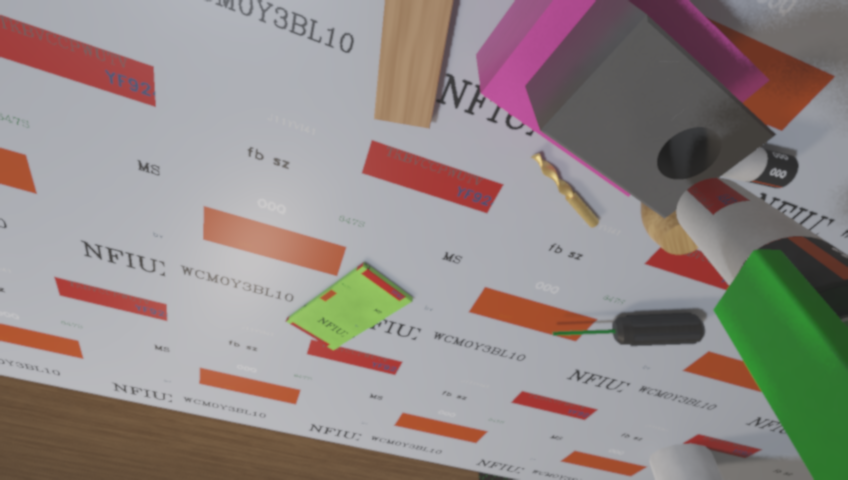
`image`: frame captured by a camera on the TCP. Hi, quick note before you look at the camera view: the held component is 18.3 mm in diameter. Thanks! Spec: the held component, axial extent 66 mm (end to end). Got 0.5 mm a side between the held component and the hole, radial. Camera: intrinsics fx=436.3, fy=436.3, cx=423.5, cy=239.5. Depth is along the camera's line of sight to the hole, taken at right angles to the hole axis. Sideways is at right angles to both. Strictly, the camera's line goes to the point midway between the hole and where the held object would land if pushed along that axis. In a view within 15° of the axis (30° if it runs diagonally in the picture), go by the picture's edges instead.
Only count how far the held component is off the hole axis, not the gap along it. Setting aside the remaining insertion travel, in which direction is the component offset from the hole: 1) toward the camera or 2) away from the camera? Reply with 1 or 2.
2
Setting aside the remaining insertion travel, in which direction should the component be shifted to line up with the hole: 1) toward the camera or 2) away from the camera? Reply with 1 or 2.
1
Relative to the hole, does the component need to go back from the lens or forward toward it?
Forward toward the lens, 2 mm.
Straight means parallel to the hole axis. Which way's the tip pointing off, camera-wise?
Away from the camera.
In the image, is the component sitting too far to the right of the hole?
No
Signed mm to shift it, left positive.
-4 mm
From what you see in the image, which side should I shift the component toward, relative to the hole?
The right
